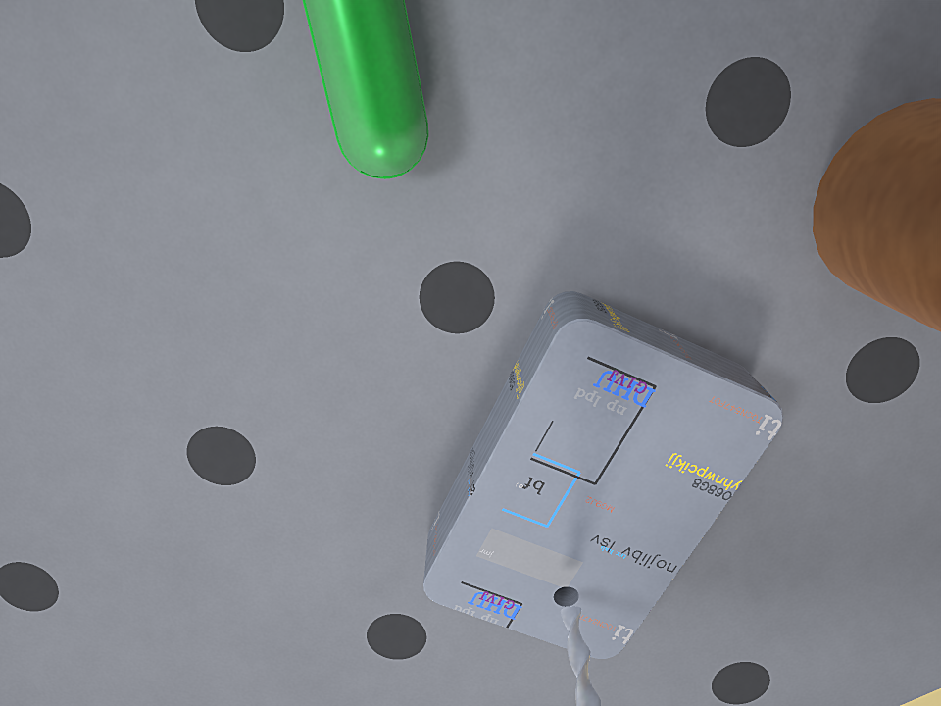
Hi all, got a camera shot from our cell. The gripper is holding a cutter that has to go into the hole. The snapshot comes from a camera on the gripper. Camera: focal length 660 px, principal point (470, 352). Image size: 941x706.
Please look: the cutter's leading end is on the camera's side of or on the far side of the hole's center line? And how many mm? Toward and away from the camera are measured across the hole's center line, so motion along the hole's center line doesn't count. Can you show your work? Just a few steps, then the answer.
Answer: Leading end at (570, 609), hole at (566, 596)
Gap along the axis ≈ 6.0 mm
Pushed straight in, it lands at (566, 586)
Its miss has a component of 9.9 px towards the camera
Scale that way ≈ 4.07 px/mm
Offset = 9.9 / 4.07 = 2.4 mm
Answer: camera's side, 2.4 mm
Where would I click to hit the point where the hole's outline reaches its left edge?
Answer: (553, 598)
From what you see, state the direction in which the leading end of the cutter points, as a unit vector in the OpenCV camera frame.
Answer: [0.00, -0.38, 0.93]
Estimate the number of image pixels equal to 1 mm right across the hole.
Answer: 5.2
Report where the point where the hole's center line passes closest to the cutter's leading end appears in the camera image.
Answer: (570, 620)
